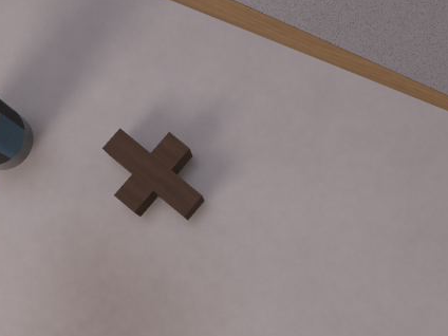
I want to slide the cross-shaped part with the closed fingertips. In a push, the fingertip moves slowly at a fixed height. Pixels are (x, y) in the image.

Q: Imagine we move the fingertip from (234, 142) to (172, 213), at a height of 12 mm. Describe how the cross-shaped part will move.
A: It slides, and turns clockwise by about 35° (seen from above).
